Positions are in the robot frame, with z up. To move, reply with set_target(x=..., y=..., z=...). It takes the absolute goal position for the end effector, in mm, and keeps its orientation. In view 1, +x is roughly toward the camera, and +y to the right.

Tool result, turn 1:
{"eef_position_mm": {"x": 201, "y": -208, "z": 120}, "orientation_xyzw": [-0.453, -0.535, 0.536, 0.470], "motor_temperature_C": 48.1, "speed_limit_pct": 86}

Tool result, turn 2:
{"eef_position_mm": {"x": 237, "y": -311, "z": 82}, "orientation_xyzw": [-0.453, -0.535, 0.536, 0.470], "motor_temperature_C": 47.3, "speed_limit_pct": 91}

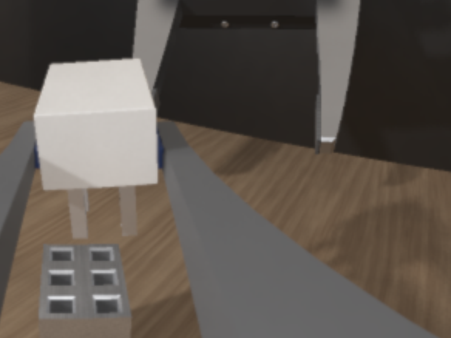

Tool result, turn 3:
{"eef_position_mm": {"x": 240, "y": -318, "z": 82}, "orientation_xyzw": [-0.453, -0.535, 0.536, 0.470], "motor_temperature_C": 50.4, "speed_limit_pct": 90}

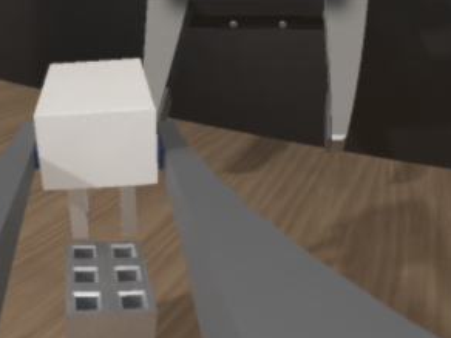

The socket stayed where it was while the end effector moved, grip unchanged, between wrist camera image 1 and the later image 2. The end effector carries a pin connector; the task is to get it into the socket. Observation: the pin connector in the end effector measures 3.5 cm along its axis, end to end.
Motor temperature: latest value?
50.4 C

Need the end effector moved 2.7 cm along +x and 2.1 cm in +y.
set_target(x=267, y=-297, z=82)
